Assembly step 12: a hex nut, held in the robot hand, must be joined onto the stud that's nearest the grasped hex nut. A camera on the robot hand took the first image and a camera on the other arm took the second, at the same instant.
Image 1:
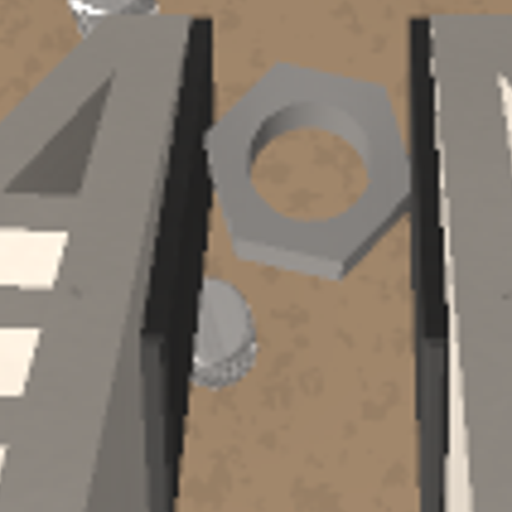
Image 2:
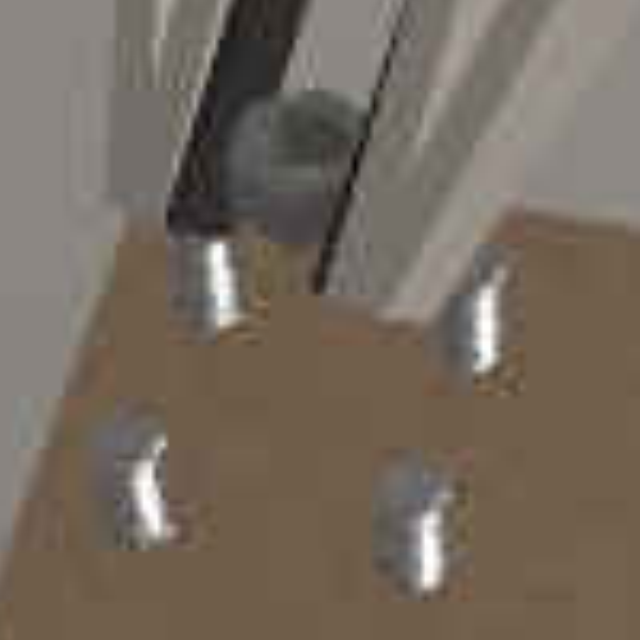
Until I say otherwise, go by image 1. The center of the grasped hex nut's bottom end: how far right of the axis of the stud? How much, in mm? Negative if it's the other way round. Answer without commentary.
7.2

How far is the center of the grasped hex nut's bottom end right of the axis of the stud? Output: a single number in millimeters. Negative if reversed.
7.2

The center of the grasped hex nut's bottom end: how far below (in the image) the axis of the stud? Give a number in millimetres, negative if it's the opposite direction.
-2.2

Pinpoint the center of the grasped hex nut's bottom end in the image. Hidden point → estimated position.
(308, 184)

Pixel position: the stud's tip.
(205, 319)

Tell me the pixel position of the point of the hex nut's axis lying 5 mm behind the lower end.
(310, 161)

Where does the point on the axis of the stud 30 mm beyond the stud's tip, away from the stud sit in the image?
(168, 215)

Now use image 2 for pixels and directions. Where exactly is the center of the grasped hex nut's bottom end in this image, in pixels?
(309, 199)

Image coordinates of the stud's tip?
(413, 485)

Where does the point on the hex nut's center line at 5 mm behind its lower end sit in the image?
(304, 142)

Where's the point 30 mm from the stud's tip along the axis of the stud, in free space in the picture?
(415, 194)

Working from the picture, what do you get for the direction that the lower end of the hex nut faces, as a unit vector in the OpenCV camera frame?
[0.00, 0.51, 0.86]

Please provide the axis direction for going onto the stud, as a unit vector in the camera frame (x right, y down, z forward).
[-0.03, 0.50, 0.87]

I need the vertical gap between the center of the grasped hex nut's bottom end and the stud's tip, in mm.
27.9 mm

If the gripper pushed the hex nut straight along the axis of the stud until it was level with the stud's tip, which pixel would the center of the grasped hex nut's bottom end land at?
(319, 469)

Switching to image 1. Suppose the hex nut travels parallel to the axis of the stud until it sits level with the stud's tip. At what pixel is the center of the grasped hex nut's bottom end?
(318, 287)

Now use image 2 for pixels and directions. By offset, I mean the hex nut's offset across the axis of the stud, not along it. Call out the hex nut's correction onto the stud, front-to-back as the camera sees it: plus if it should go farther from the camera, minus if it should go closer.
-1.7 mm

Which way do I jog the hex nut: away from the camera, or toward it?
toward
